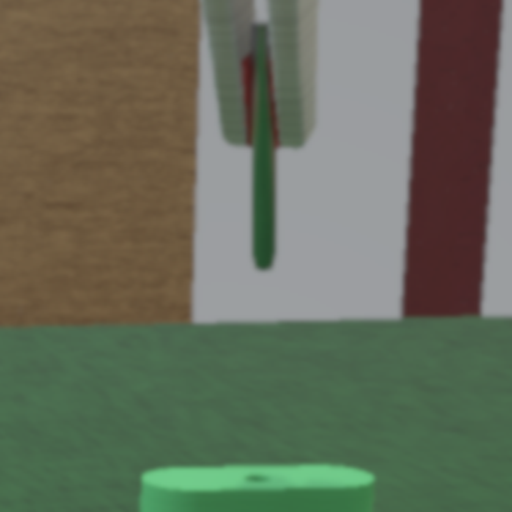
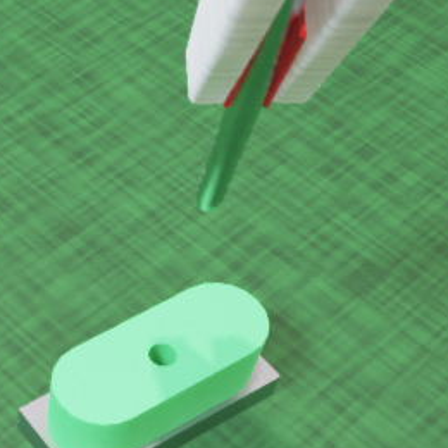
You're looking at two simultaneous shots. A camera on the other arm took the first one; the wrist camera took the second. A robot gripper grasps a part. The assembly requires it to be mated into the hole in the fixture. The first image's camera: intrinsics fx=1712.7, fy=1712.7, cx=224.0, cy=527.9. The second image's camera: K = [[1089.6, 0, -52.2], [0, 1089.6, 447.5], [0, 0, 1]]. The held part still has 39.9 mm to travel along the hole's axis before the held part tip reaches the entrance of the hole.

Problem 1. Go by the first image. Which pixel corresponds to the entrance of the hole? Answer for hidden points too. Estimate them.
[257, 478]

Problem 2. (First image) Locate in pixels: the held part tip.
[263, 268]

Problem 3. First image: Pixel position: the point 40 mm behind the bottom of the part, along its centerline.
[263, 44]

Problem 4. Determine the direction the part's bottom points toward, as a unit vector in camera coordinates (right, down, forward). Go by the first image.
[0.01, 0.92, 0.40]

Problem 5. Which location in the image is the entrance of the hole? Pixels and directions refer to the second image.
[162, 354]

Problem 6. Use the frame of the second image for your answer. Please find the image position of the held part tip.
[207, 202]

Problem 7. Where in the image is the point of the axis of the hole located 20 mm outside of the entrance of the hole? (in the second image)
[182, 282]

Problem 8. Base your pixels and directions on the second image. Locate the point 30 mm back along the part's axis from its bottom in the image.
[261, 60]

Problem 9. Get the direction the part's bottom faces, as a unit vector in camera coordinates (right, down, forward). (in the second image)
[-0.01, 0.39, 0.92]

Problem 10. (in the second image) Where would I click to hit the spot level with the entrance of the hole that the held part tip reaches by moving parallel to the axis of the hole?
[163, 360]

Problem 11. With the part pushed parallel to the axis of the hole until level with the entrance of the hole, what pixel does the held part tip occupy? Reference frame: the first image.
[255, 479]

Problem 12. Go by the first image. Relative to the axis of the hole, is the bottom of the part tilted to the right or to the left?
Right

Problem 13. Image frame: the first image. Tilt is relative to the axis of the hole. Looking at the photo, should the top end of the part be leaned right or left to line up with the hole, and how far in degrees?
Right, 2°

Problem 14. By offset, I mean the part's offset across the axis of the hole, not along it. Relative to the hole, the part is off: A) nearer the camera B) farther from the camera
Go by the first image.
A

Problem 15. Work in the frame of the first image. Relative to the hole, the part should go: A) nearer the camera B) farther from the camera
B

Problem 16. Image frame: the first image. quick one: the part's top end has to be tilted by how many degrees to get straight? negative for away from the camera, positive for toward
-9°

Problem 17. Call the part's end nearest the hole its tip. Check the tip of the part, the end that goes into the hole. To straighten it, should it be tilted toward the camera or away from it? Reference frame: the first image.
Toward the camera

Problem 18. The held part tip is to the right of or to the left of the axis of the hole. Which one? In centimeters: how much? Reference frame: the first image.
0.0 cm
